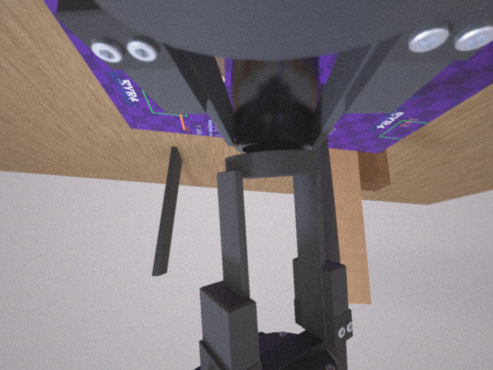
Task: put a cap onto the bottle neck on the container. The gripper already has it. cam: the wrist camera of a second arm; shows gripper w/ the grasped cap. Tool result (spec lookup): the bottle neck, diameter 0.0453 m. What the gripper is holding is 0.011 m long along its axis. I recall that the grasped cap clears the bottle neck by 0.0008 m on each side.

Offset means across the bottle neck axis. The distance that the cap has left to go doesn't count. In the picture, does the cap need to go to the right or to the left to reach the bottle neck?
It needs to go to the right.

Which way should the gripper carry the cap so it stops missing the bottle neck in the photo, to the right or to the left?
It should carry it to the right.

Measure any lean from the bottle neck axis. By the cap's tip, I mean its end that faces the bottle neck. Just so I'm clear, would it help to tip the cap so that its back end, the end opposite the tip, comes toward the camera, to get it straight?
Yes

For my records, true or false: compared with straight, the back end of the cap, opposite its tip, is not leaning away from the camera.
False

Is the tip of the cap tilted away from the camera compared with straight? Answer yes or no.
no

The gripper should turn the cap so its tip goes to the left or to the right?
So the tip goes to the right.
